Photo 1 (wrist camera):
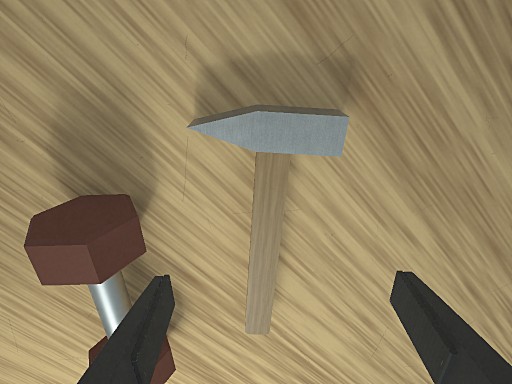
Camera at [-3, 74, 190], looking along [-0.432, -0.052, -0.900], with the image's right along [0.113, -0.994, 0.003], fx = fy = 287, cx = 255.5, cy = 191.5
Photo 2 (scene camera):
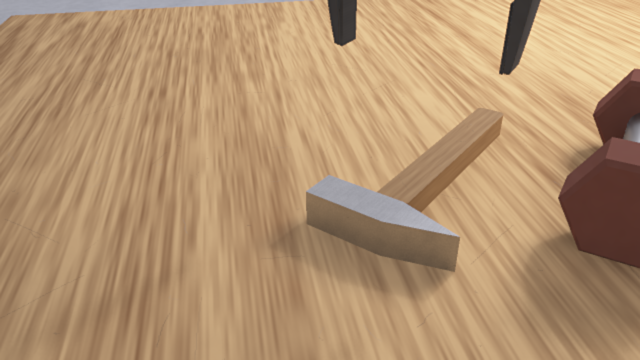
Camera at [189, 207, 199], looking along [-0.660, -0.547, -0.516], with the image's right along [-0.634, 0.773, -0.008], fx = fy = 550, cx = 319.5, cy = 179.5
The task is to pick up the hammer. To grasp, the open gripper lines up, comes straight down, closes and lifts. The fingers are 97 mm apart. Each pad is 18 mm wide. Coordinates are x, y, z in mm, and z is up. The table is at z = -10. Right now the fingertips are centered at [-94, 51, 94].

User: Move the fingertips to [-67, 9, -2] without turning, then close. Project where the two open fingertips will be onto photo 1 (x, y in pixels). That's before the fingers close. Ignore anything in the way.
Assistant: [266, 166] and [403, 163]

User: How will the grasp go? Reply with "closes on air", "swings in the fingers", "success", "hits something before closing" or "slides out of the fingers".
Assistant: hits something before closing

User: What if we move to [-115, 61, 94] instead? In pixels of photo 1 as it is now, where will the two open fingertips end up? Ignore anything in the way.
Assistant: [152, 321] and [358, 317]

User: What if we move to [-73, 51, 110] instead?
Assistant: [161, 280] and [431, 275]
